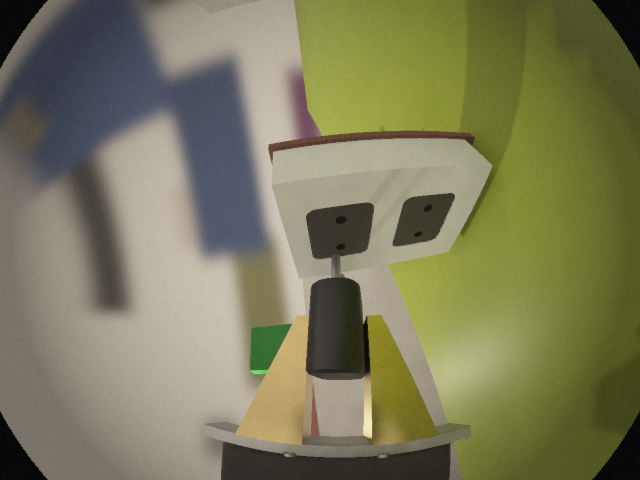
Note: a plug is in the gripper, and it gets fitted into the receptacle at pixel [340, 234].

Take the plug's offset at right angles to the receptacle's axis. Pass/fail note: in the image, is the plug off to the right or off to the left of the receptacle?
Off to the left
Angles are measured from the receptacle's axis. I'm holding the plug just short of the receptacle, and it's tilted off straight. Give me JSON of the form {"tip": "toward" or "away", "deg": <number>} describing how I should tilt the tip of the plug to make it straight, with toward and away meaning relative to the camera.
{"tip": "toward", "deg": 3}
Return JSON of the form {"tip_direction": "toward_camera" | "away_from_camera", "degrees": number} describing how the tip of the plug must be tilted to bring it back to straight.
{"tip_direction": "toward_camera", "degrees": 3}
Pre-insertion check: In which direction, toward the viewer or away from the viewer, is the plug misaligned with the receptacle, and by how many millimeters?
Away from the viewer, 21.9 mm
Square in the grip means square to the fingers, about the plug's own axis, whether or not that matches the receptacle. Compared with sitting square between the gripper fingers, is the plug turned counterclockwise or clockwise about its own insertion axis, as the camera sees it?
Counterclockwise
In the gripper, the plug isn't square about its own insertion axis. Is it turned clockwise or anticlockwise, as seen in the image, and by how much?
anticlockwise, 8°
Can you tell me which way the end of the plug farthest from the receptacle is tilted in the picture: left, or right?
Left
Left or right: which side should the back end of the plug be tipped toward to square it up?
Right
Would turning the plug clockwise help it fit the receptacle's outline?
Yes.
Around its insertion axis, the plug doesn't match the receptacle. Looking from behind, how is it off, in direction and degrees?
Counter-clockwise by 8°
